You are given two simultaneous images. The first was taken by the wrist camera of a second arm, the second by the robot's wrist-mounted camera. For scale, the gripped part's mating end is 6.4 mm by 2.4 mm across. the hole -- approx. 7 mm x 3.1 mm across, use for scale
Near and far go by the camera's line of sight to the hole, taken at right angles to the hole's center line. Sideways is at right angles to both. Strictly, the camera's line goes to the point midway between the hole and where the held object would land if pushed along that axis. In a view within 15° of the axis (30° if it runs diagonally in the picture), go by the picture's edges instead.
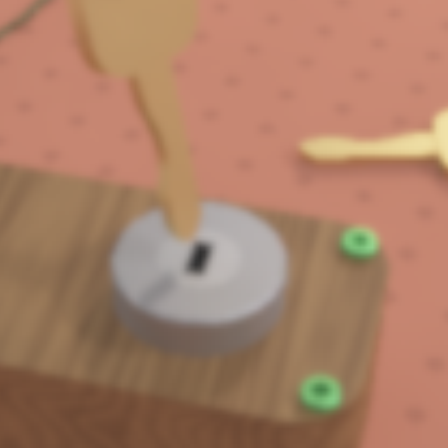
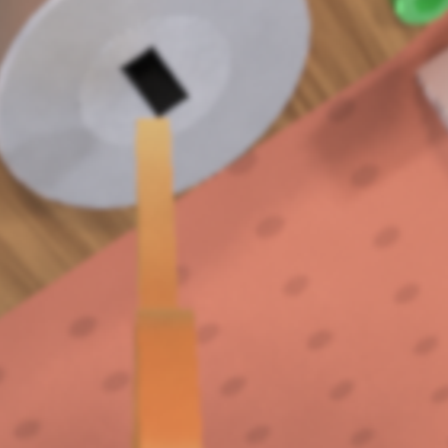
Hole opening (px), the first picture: (199, 258)
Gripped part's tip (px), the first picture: (185, 238)
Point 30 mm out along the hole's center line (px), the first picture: (200, 97)
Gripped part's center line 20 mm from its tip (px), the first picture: (158, 112)
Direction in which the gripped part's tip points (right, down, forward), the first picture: [0.21, 0.88, 0.43]
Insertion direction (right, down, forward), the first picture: [0.02, 0.71, 0.71]
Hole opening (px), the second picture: (155, 82)
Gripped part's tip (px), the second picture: (151, 128)
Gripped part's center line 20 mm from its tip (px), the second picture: (157, 307)
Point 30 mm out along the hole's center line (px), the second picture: (324, 363)
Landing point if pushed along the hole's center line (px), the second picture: (133, 98)
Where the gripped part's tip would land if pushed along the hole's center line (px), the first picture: (185, 256)
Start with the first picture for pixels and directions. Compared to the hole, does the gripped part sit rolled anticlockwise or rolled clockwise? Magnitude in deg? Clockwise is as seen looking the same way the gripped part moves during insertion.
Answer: Clockwise, 29°
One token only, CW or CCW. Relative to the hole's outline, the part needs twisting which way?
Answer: CCW
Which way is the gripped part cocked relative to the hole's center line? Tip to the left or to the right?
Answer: Right
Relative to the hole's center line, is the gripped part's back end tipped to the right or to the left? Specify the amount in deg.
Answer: Left, 11°
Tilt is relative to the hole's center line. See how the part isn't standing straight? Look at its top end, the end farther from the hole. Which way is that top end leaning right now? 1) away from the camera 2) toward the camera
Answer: 1
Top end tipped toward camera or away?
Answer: away
